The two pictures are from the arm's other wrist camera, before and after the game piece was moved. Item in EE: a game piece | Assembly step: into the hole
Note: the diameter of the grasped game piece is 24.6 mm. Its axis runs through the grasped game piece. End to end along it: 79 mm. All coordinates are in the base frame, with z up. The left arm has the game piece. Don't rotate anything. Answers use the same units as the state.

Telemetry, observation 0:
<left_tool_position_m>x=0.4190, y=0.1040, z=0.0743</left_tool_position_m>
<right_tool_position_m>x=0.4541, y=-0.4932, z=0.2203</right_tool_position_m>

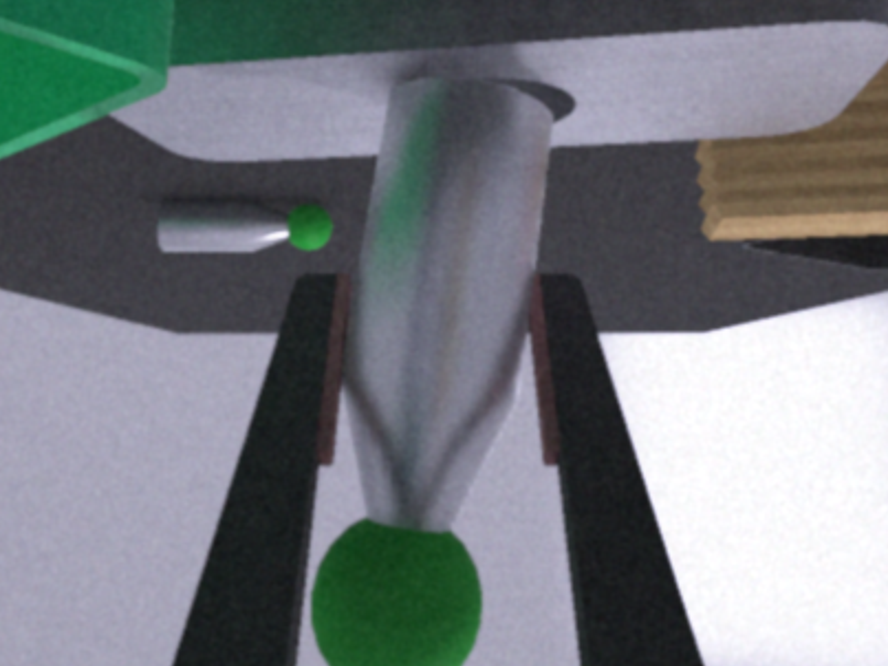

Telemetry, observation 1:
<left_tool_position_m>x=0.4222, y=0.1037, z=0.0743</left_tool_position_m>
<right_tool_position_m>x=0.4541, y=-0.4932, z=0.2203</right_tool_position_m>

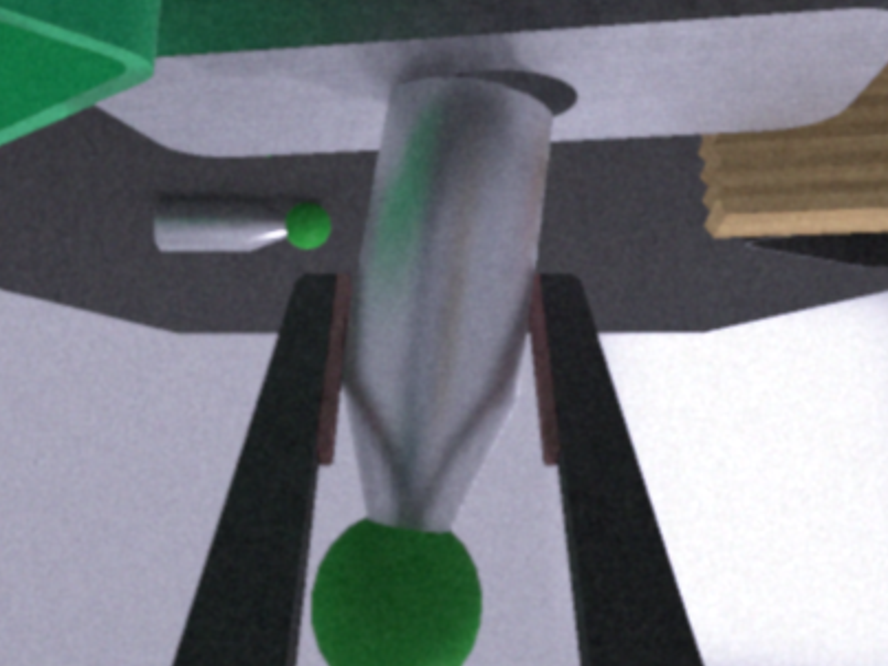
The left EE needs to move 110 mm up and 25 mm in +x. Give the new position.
x=0.4472, y=0.1037, z=0.1843
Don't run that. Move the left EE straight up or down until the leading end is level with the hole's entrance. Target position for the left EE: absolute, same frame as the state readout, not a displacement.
x=0.4222, y=0.1037, z=0.0718
